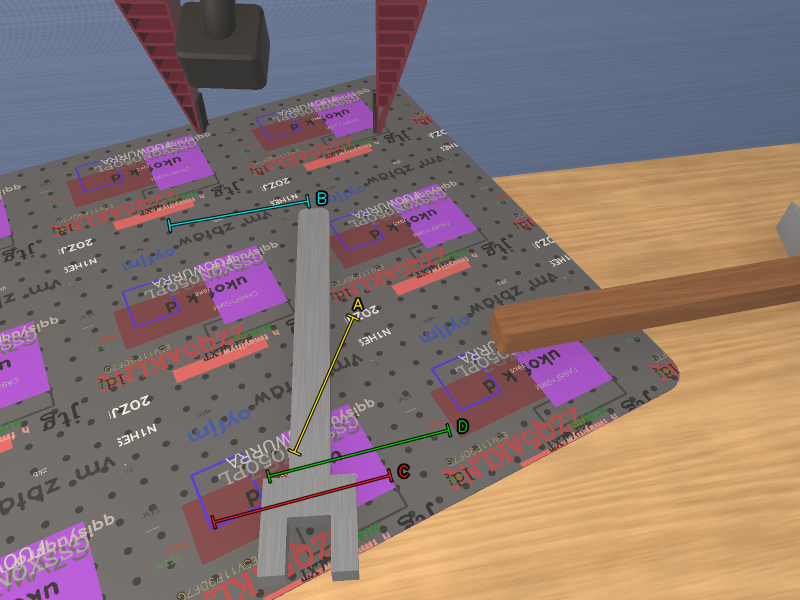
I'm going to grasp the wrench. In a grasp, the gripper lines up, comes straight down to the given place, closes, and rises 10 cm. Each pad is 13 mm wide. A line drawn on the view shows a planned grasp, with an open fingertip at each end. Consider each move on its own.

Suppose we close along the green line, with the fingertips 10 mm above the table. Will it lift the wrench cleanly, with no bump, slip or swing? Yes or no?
No

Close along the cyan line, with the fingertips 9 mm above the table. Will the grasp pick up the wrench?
No.
